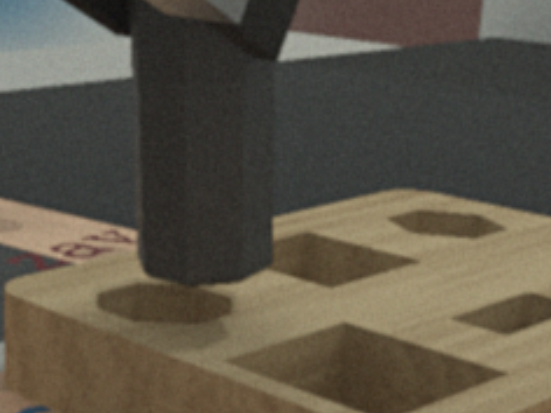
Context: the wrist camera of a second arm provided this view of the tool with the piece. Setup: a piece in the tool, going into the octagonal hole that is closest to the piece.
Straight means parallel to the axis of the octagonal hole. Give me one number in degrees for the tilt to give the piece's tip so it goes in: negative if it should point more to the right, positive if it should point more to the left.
+4°

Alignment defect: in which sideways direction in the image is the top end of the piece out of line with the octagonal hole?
Left

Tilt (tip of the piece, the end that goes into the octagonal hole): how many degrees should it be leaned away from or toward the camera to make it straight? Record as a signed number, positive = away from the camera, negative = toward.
-4°

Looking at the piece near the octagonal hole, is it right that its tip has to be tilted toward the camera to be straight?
Yes

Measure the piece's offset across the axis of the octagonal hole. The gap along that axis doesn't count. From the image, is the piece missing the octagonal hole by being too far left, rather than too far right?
No

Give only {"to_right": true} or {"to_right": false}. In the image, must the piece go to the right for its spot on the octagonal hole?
{"to_right": false}

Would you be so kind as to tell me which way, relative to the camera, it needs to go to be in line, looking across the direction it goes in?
Away from the camera
